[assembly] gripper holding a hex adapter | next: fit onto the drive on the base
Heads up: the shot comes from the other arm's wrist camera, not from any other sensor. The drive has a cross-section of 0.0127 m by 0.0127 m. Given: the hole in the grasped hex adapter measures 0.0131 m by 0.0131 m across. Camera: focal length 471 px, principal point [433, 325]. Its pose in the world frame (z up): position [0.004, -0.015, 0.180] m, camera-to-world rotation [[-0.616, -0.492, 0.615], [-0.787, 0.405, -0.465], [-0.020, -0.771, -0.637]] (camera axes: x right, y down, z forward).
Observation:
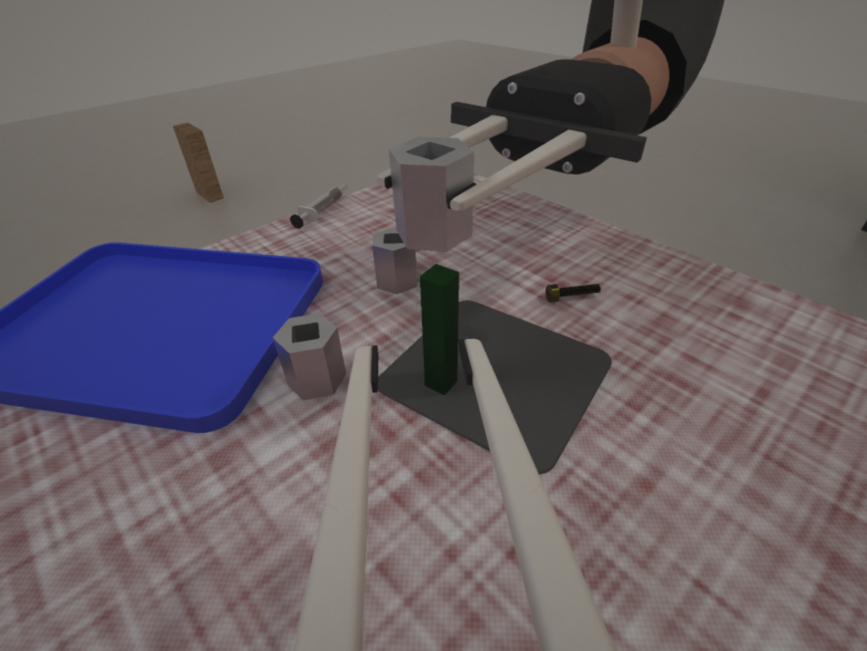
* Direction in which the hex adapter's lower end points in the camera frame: [0.04, 0.76, 0.65]
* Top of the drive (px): [439, 274]
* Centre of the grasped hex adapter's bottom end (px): [433, 233]
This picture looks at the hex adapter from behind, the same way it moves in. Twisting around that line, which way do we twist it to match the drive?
Counterclockwise.
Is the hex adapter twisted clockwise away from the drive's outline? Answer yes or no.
Yes
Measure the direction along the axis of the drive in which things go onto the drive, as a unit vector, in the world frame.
[0.00, 0.00, -1.00]
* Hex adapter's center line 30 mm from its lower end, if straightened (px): [432, 158]
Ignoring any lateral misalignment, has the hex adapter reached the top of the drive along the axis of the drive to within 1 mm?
No
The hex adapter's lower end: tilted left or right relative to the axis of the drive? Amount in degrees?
Right, 1°
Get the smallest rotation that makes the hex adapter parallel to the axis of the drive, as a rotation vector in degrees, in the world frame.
[1, 0, 0]
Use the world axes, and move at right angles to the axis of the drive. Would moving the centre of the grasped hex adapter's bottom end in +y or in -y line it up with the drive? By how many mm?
-y, 2.1 mm
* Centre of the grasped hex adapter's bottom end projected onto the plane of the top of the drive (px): [434, 275]
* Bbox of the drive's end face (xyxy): [418, 263, 460, 286]
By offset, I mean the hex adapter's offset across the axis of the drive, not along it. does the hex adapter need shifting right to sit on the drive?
yes
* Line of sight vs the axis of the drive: 57°
